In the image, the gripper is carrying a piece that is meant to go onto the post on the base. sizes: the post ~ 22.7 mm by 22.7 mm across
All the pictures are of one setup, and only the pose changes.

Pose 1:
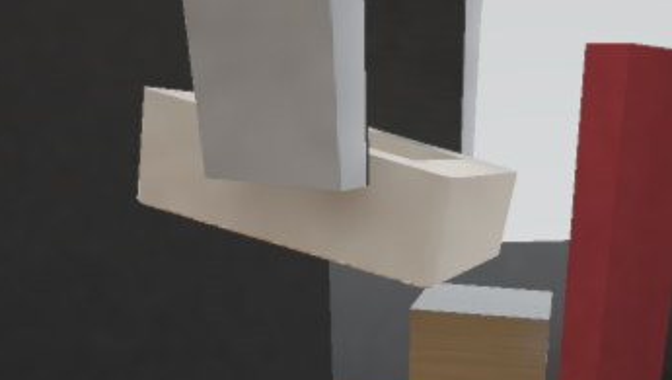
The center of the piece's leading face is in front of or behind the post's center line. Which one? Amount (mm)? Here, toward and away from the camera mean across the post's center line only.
in front, 11 mm

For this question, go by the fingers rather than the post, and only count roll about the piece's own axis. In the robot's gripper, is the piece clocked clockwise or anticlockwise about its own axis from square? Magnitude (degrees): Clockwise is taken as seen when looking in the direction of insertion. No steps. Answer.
0 degrees

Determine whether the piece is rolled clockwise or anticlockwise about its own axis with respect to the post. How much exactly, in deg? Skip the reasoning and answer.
clockwise, 9 degrees

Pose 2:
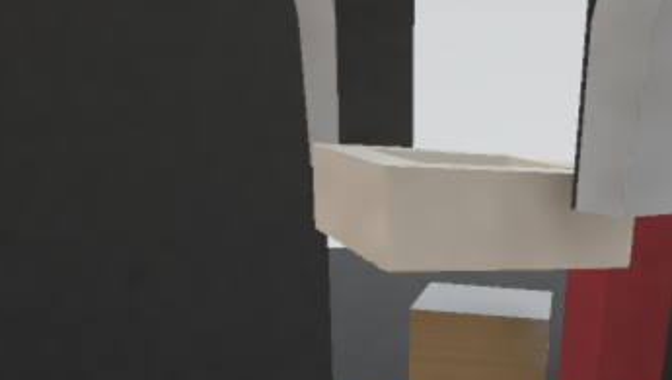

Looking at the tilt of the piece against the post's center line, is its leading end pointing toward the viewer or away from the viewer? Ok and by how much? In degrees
0 degrees

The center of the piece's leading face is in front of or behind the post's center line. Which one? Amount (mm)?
behind, 1 mm

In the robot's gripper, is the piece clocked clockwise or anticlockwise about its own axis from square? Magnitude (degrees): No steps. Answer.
clockwise, 23 degrees

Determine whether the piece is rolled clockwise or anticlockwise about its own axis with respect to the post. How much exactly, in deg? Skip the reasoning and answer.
anticlockwise, 29 degrees

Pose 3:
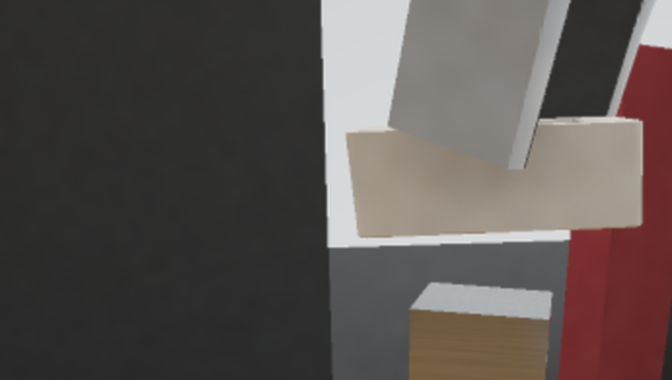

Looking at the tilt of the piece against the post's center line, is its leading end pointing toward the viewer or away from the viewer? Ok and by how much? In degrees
0 degrees

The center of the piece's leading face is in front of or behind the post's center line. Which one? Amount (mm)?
in front, 1 mm

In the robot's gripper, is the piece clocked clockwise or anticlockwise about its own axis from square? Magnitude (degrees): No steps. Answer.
anticlockwise, 16 degrees

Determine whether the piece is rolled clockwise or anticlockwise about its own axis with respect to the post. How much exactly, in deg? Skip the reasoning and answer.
anticlockwise, 4 degrees

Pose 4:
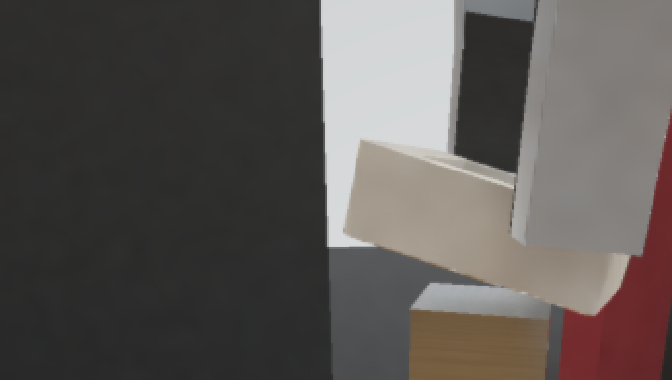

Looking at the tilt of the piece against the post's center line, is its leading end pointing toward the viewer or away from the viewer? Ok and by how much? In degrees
toward, 1 degree

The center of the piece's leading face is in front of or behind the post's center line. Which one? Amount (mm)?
behind, 3 mm

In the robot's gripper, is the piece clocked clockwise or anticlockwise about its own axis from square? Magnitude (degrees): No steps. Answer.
clockwise, 26 degrees

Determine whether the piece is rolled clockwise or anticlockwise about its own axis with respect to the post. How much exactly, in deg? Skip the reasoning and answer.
clockwise, 10 degrees

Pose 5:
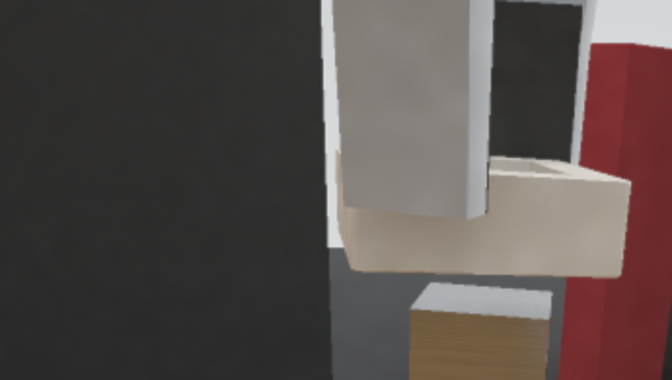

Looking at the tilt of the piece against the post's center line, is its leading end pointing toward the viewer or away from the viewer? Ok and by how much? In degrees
0 degrees

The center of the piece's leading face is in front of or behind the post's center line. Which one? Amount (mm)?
0 mm

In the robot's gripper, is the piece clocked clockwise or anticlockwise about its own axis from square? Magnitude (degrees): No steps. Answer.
anticlockwise, 28 degrees

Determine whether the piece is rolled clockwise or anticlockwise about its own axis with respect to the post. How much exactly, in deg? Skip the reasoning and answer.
anticlockwise, 17 degrees

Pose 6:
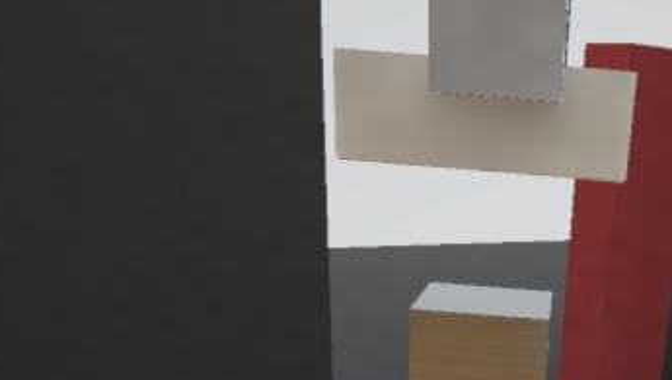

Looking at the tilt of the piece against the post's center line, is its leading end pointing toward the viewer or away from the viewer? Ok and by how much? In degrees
0 degrees

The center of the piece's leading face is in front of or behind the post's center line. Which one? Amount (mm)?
0 mm

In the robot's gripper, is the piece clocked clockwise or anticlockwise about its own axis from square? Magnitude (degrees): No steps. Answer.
0 degrees

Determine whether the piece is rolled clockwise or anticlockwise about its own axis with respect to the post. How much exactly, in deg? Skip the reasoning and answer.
0 degrees

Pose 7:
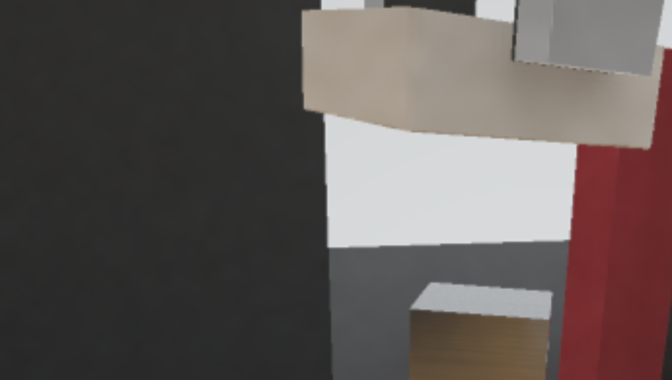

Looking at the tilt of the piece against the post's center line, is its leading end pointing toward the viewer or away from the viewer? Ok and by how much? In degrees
away, 1 degree

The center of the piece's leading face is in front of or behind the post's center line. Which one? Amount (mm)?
in front, 2 mm

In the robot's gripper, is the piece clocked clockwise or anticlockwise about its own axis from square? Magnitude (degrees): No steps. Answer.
0 degrees

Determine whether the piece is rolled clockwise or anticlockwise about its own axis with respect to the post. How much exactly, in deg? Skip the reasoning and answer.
anticlockwise, 34 degrees

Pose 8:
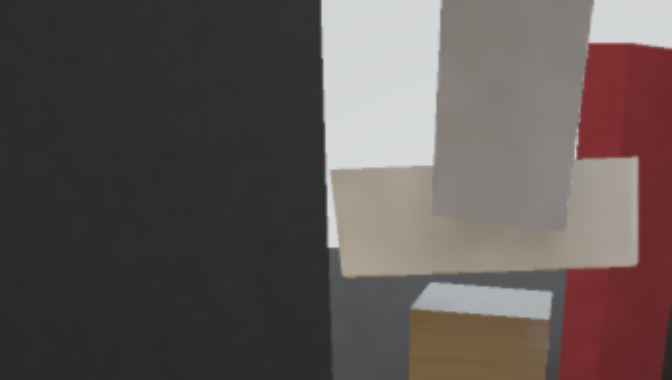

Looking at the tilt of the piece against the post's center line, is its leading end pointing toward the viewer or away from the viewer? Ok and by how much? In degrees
toward, 4 degrees

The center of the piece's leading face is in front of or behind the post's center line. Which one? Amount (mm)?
in front, 8 mm

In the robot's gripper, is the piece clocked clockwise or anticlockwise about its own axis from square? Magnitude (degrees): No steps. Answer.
0 degrees

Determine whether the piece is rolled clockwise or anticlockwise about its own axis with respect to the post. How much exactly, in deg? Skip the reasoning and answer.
anticlockwise, 1 degree
